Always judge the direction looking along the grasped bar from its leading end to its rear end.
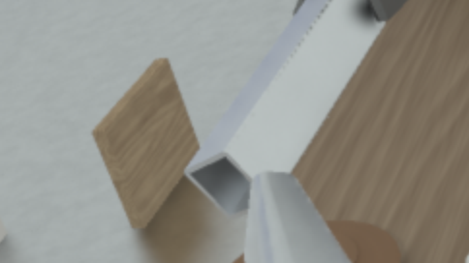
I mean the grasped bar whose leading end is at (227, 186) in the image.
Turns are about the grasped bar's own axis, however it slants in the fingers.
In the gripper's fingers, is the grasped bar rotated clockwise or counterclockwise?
Counterclockwise
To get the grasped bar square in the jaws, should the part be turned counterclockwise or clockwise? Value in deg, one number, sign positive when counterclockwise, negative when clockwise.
-17
